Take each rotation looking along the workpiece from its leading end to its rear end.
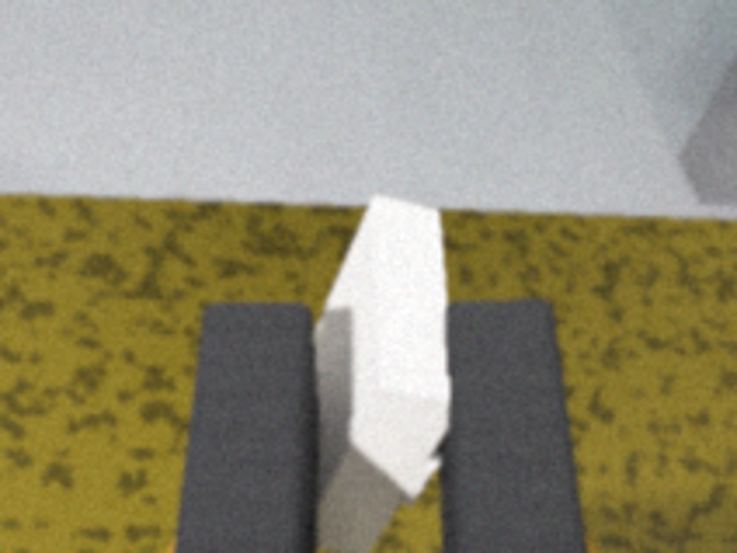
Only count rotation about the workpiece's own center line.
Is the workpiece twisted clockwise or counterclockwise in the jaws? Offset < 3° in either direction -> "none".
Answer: Counterclockwise
